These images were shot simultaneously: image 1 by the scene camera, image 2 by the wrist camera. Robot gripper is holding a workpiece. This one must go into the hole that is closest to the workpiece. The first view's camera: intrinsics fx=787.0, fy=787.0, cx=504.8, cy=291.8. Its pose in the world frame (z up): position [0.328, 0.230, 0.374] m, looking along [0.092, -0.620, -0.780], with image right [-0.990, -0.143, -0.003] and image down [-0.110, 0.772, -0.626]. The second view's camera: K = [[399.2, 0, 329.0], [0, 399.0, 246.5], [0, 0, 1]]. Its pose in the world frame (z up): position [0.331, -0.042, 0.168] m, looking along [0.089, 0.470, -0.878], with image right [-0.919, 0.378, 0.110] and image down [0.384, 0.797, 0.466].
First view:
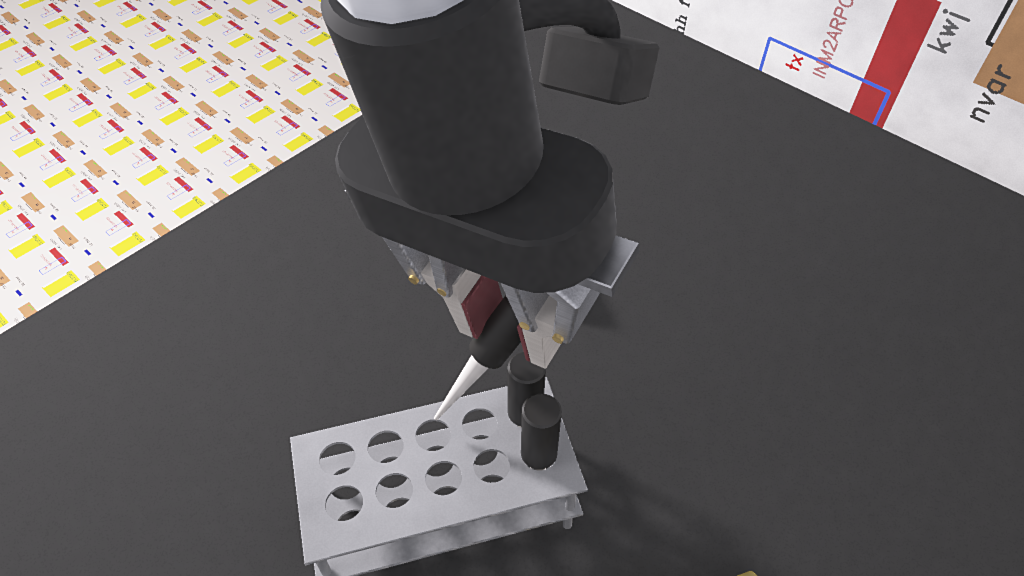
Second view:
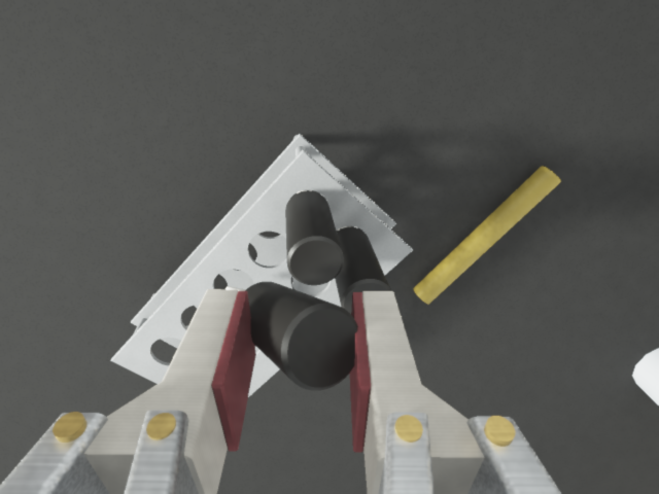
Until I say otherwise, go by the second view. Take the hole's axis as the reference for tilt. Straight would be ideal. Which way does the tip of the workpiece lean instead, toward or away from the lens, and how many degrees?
Away from the lens, 28.8°
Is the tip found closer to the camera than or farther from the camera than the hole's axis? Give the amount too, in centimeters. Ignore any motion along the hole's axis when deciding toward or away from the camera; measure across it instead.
0.4 cm closer
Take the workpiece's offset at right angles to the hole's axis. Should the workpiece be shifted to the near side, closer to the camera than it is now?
No
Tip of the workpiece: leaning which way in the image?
Left
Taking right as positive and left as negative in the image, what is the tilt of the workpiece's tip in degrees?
-13.2°
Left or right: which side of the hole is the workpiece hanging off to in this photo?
left
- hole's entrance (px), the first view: [433, 434]
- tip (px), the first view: [435, 418]
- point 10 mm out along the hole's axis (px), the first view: [431, 425]
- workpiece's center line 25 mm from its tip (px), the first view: [458, 389]
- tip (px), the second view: [228, 288]
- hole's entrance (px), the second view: [233, 286]
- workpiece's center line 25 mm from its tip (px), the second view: [242, 297]
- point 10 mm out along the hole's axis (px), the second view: [231, 299]
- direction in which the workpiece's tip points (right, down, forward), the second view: [-0.44, -0.03, 0.90]
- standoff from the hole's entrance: 0.9 cm
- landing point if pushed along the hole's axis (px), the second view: [230, 277]
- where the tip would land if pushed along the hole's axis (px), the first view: [437, 427]
